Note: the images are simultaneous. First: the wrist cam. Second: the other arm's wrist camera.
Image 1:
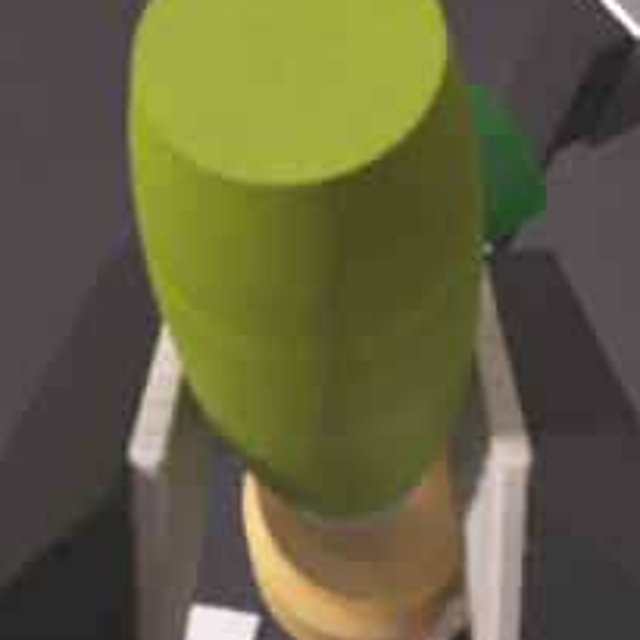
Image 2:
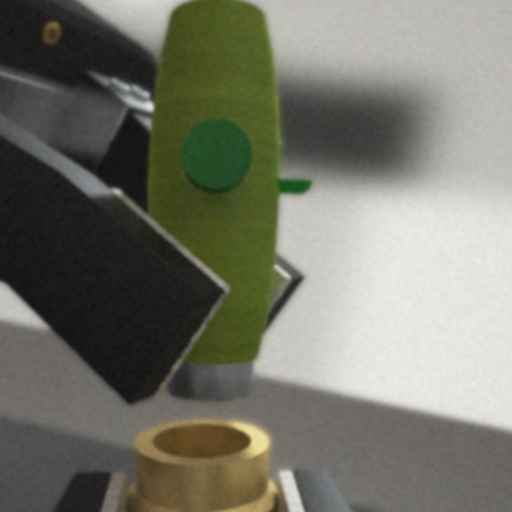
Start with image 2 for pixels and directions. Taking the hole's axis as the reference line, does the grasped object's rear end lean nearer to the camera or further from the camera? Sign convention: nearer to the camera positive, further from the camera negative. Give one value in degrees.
-2.9
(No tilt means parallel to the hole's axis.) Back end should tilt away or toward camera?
toward
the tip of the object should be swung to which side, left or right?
right
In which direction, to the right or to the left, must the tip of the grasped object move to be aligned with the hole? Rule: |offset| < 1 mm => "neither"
left
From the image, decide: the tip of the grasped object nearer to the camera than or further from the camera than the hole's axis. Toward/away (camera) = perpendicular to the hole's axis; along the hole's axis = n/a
further
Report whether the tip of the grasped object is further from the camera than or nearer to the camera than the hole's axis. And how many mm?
further, 1.9 mm
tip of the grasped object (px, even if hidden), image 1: (346, 438)
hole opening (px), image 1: (369, 465)
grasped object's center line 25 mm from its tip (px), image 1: (330, 329)
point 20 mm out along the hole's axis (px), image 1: (376, 390)
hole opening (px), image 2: (201, 439)
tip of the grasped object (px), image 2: (209, 392)
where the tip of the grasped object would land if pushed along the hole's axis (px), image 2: (209, 435)
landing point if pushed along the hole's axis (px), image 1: (345, 464)
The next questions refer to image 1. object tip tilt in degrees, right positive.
3.4
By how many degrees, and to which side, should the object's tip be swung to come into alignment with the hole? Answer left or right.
3.4 degrees, left
